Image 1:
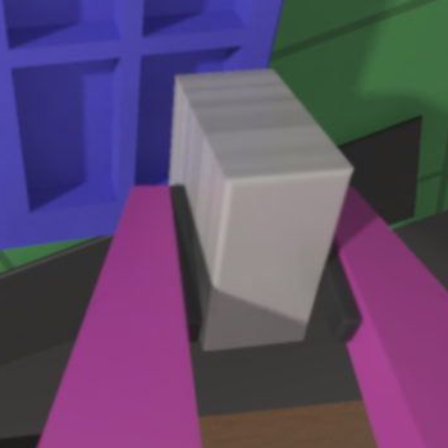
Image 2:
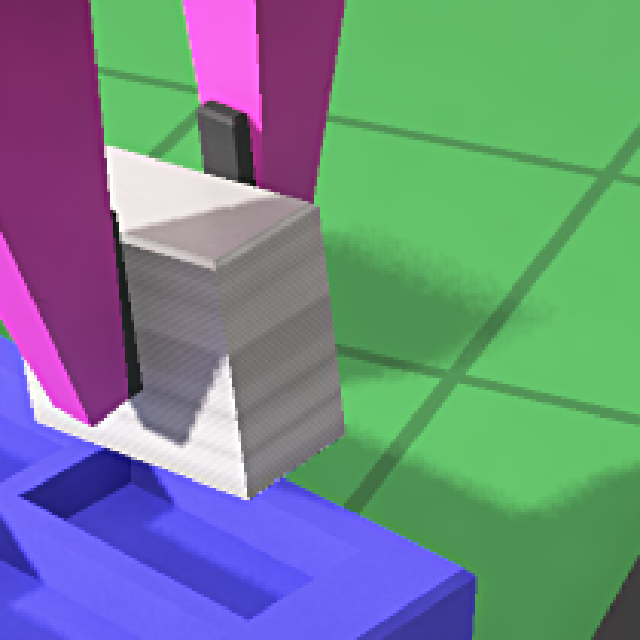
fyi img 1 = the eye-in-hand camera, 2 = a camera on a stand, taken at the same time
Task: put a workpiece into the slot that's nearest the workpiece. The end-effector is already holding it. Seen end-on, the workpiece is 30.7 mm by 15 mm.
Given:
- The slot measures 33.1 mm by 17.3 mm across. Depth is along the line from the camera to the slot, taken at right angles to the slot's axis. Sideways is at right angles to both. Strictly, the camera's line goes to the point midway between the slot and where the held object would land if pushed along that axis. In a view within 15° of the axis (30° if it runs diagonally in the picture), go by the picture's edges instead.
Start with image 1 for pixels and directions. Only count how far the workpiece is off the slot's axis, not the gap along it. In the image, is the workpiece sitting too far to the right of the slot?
Yes

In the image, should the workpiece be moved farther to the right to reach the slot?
No

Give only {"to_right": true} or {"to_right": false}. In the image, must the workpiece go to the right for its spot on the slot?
{"to_right": false}

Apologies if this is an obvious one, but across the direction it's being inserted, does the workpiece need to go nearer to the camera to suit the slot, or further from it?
further

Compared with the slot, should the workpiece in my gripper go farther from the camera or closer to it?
It should go farther from the camera.

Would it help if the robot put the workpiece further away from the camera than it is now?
Yes

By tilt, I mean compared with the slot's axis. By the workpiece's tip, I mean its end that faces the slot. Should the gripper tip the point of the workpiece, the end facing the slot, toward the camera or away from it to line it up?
Toward the camera
